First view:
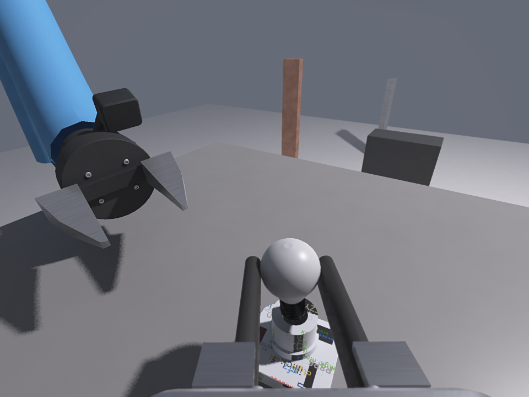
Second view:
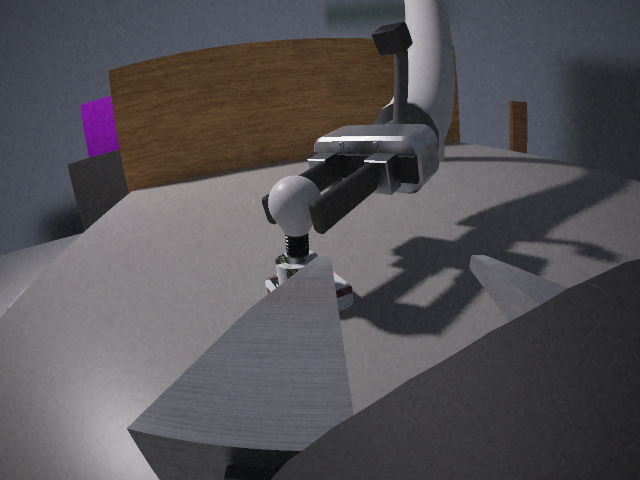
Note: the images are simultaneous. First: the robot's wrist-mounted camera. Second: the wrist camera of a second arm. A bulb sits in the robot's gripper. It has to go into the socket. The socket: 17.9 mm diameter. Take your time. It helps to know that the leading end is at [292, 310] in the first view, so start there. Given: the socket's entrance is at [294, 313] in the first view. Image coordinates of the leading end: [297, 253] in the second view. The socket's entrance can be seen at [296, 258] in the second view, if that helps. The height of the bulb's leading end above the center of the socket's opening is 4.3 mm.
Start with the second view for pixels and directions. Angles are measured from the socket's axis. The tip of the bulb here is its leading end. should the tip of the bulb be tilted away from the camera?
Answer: no

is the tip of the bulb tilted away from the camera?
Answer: yes

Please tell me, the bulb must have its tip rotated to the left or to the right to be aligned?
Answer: To the right.

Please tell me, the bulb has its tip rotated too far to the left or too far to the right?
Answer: Too far to the left.

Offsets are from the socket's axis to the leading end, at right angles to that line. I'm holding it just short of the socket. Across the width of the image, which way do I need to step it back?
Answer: To the left.
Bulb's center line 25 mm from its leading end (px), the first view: [291, 284]
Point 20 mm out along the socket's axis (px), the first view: [296, 293]
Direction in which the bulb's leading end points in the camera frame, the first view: [0.10, 0.86, 0.51]
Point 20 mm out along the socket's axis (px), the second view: [293, 233]
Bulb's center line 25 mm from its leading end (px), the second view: [296, 220]
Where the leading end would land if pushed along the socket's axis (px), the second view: [298, 258]
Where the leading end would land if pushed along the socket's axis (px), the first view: [292, 314]

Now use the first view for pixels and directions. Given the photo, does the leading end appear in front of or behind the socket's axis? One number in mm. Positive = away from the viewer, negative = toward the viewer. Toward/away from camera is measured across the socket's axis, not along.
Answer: -0.7

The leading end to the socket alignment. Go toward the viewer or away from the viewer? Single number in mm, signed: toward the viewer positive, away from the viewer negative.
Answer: -0.7
